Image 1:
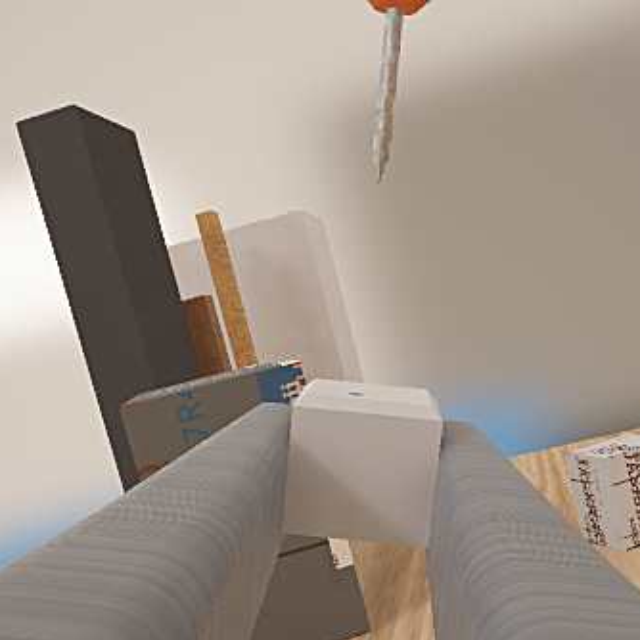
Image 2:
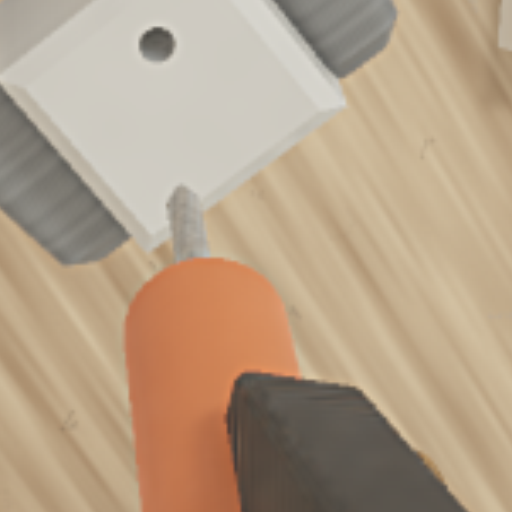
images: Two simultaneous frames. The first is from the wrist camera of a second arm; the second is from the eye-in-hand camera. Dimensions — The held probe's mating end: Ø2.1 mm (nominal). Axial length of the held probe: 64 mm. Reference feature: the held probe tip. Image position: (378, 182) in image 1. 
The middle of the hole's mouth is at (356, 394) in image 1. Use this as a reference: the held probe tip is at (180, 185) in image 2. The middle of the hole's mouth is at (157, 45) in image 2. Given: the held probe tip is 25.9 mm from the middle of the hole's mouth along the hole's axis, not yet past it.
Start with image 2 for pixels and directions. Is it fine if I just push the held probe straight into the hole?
Yes. It's lined up and straight, so slide it straight in.
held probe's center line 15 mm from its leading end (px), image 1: (391, 50)
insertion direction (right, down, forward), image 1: [-0.10, 0.97, 0.20]
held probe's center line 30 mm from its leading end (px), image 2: (217, 402)
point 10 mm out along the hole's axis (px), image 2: (165, 94)
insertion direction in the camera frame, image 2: [0.00, -0.49, 0.87]
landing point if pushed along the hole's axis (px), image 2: (157, 47)
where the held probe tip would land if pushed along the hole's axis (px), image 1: (357, 394)
